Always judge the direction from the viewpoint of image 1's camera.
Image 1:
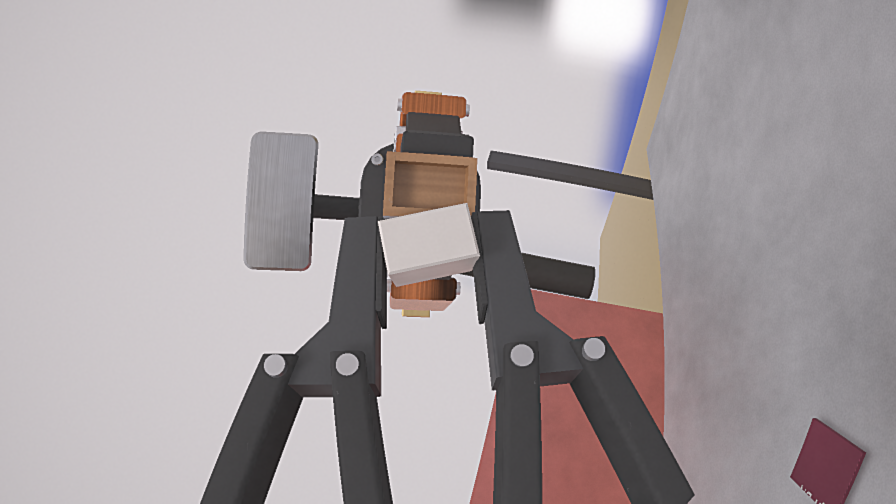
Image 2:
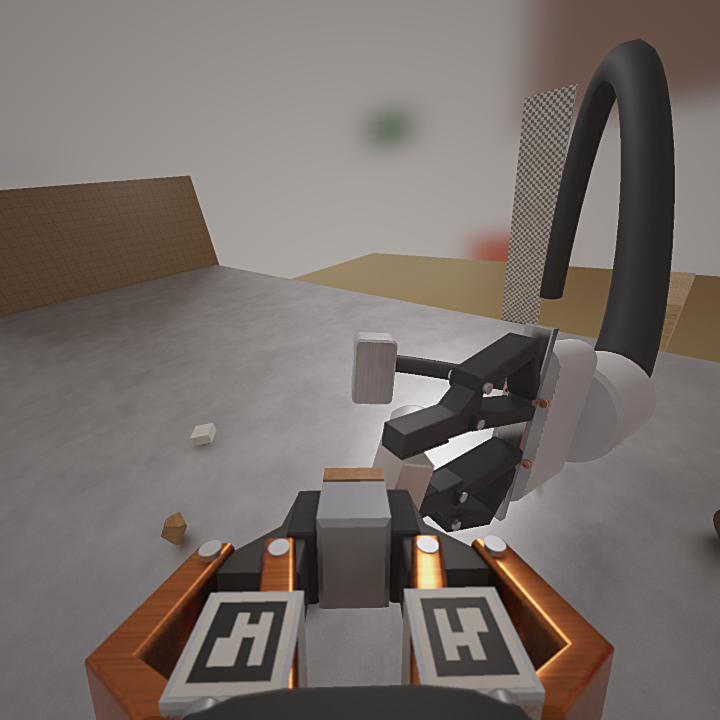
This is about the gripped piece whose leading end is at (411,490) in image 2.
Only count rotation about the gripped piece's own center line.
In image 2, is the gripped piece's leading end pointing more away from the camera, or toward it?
toward
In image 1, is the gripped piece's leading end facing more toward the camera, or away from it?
away
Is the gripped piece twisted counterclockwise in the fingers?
yes
